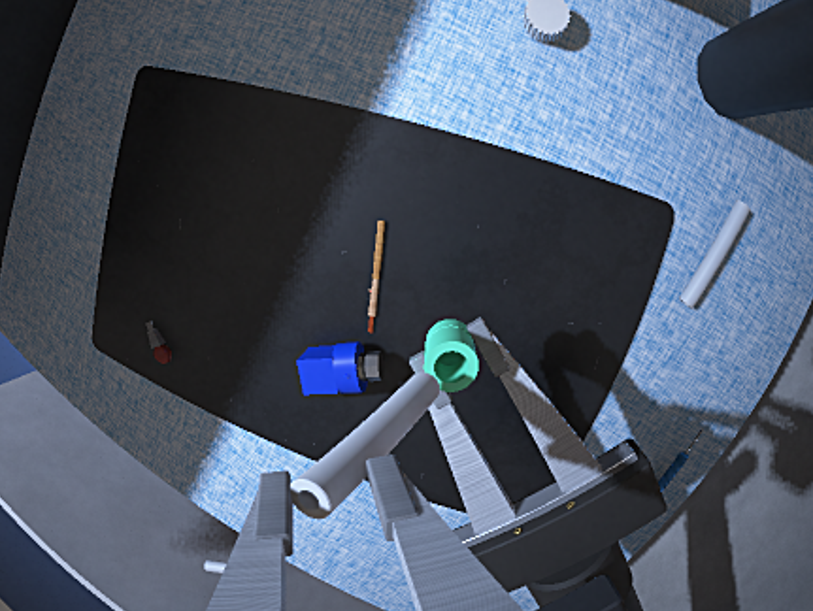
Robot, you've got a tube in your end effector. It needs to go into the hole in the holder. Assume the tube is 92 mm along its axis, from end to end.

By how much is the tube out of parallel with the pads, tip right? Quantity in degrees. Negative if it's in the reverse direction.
37
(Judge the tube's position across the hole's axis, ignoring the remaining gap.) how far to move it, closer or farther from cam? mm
closer, 2.9 mm
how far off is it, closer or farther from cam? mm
farther, 2.9 mm
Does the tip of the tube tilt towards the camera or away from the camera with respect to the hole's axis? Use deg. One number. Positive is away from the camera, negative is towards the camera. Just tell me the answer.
0
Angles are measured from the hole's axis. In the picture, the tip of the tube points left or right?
right
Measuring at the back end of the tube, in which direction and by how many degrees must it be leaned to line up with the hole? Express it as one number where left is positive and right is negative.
-19°
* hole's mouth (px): [451, 367]
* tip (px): [424, 387]
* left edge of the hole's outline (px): [433, 367]
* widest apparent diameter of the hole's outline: 35 px
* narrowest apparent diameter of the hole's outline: 32 px
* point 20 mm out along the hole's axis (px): [452, 383]
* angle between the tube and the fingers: 37°
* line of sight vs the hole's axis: 22°
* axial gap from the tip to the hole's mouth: 16.8 mm
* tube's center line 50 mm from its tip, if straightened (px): [418, 443]
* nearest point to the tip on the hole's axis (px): [452, 381]
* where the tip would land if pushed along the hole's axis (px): [425, 373]
